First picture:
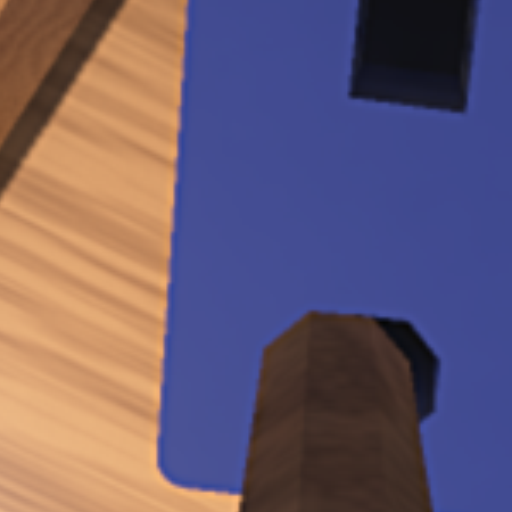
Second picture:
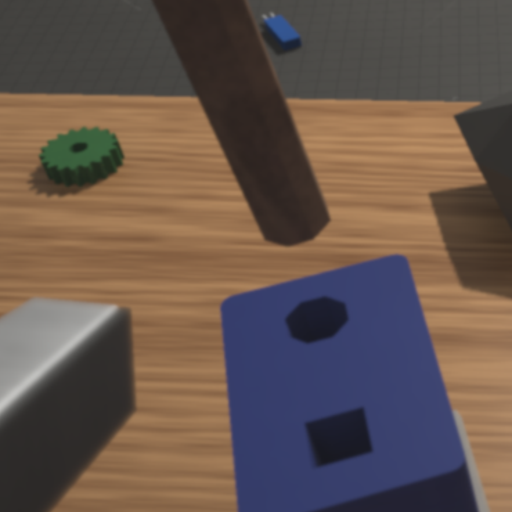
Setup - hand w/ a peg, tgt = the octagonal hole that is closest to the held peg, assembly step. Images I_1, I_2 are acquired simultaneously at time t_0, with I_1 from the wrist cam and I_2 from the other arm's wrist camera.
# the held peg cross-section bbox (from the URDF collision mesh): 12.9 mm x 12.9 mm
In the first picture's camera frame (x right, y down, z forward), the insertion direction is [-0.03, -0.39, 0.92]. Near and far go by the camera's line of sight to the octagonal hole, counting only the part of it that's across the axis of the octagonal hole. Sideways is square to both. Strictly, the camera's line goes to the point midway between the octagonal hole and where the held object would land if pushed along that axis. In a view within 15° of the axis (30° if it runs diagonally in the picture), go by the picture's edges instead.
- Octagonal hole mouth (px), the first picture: (375, 379)
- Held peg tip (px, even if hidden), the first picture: (333, 382)
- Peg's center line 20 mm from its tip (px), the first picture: (334, 447)
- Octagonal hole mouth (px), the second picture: (316, 319)
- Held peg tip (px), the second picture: (297, 224)
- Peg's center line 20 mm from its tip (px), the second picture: (260, 139)
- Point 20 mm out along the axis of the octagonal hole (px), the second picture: (291, 251)
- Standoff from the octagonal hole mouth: 32.0 mm
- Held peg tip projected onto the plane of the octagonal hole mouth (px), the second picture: (338, 339)
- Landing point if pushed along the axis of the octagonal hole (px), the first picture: (349, 302)

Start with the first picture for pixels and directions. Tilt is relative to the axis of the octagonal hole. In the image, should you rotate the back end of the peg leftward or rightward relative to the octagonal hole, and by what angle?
Leftward, 3°

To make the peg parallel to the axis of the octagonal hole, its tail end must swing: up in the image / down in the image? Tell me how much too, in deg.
1 degree down

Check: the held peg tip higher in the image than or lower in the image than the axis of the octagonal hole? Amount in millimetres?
8.4 mm higher

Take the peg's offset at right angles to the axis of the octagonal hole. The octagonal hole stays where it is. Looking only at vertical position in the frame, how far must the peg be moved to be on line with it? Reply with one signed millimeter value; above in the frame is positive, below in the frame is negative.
-8.4 mm

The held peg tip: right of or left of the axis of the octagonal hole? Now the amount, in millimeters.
2.6 mm left
